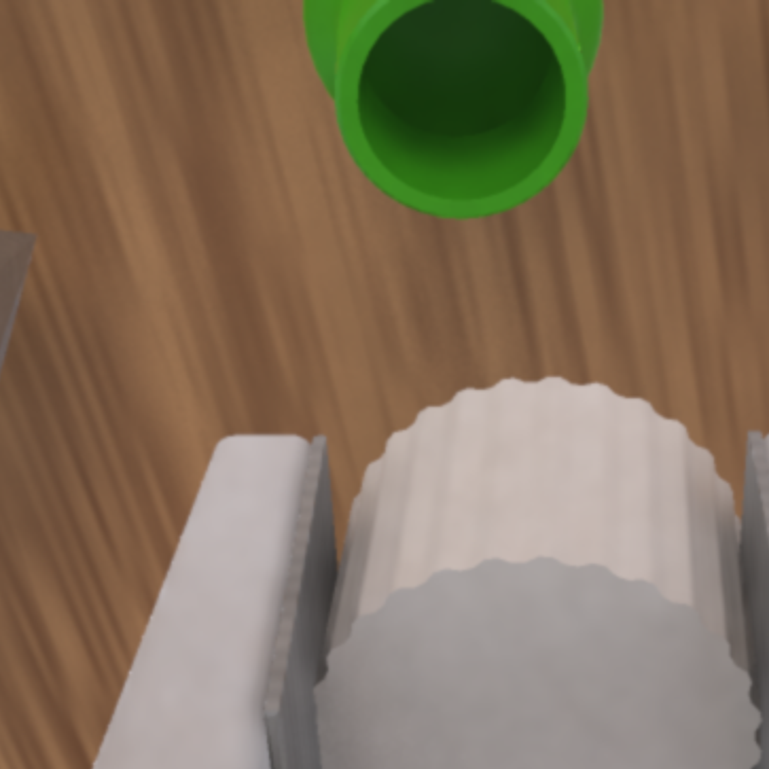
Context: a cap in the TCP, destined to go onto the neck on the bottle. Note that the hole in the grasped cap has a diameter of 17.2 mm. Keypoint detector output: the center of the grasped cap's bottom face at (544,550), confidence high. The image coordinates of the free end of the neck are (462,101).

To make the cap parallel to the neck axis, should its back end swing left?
No

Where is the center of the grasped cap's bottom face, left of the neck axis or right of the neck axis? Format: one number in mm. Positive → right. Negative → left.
+1.9

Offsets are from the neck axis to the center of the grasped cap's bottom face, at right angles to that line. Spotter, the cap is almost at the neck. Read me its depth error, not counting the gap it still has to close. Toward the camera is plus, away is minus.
-13.4 mm

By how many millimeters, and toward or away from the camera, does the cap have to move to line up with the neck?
13.4 mm toward the camera.

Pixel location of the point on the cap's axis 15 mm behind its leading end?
(535,724)

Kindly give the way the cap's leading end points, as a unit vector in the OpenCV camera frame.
[0.04, -0.60, 0.80]

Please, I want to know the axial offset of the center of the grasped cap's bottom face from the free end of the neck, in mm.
32.9 mm

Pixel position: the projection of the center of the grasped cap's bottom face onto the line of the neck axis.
(484,337)

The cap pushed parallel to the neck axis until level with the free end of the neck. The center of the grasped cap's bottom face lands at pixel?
(511,285)
